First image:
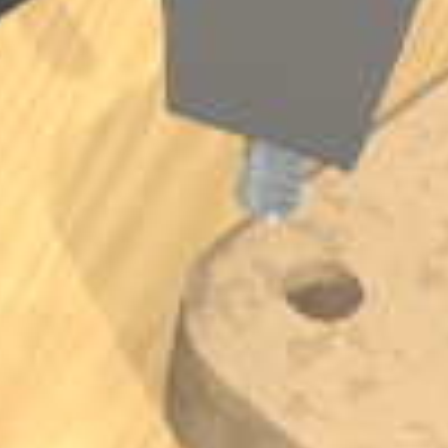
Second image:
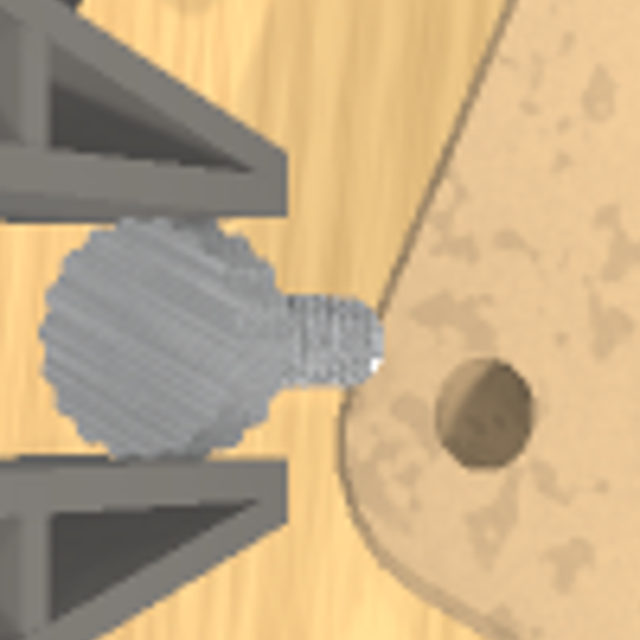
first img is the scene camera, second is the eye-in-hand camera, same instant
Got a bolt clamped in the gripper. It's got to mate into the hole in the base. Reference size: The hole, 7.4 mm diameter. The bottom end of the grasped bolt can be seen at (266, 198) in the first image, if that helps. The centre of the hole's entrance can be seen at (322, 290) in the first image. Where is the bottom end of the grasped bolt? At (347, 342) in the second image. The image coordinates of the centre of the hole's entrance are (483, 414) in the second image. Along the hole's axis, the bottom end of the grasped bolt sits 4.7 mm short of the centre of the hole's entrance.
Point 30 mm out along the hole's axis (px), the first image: (374, 79)
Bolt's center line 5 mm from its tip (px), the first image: (274, 165)
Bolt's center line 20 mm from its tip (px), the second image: (177, 338)
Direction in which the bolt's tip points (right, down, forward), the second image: [0.54, 0.00, 0.84]
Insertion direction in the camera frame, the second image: [0.56, 0.02, 0.83]
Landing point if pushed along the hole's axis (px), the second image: (384, 344)
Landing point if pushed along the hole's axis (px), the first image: (259, 229)

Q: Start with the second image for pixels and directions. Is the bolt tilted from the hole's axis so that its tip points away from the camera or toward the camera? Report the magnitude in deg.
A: Away, 1 deg

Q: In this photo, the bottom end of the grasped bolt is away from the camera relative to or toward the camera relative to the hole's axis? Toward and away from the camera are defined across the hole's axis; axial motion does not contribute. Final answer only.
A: Away

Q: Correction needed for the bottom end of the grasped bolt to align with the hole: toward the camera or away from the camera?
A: Toward

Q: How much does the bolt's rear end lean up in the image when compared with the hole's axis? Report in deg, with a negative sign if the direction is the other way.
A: -1

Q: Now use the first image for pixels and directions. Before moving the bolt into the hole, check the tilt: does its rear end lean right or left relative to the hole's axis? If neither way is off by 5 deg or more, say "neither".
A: neither
